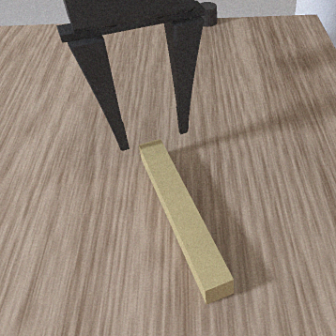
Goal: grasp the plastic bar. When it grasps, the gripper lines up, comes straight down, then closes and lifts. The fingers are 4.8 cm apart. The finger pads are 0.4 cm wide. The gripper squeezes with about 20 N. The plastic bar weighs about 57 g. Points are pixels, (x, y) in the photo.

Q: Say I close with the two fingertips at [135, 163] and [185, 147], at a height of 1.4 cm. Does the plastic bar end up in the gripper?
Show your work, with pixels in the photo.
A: Way in: clear.
The fingers overlap it by 0.5 cm from their tips.
Width at the pads: 2.0 cm
Once gripped, the pads press on it head-on.
Weight: about 57 g
Center of mass: [180, 209], 6.4 cm horizontally from the middle of where it's gripped
The pads can hold that.
Answer: Yes.
